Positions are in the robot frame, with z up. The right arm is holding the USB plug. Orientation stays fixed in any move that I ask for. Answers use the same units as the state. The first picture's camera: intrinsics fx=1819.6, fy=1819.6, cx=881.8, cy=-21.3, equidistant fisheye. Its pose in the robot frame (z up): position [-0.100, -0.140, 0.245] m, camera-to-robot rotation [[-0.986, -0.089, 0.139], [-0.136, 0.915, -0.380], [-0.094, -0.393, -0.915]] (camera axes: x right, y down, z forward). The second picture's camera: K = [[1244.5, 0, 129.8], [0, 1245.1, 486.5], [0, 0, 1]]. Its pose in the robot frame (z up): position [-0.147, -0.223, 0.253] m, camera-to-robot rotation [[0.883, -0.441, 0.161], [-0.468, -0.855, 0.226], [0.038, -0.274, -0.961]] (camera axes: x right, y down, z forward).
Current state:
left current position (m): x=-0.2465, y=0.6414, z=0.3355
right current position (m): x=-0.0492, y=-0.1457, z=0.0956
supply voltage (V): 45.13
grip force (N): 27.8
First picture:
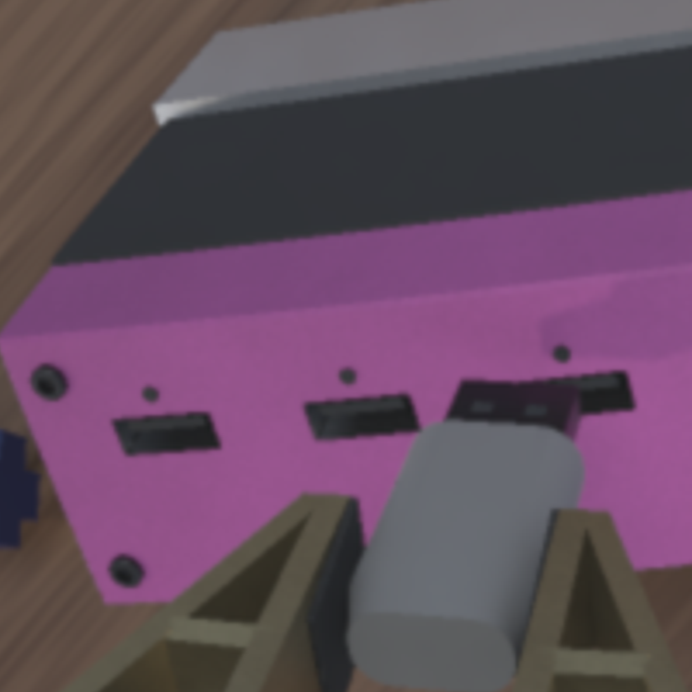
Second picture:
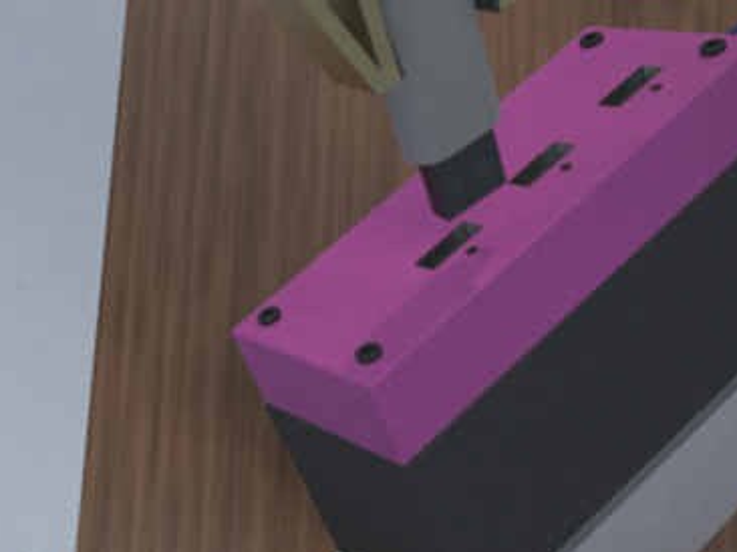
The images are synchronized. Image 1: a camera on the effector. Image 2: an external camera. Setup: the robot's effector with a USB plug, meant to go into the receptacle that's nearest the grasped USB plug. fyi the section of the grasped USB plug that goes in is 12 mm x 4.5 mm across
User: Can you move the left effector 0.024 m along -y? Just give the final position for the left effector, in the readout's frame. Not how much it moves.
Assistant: x=-0.2465, y=0.6174, z=0.3355
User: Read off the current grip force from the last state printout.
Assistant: 27.8 N
